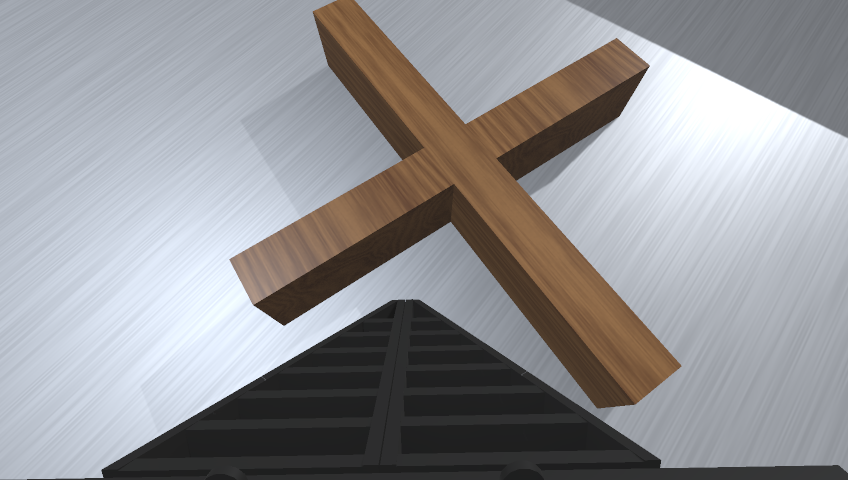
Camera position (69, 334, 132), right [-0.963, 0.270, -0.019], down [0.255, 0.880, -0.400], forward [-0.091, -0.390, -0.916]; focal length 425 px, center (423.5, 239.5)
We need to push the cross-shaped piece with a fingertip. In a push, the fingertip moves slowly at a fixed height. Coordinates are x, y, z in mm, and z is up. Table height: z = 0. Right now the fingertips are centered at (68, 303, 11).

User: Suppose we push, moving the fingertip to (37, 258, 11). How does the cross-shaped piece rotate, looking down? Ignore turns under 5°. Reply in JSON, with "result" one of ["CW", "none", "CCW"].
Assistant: {"result": "none"}

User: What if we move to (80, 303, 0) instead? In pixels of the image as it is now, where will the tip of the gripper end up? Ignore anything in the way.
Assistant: (370, 332)
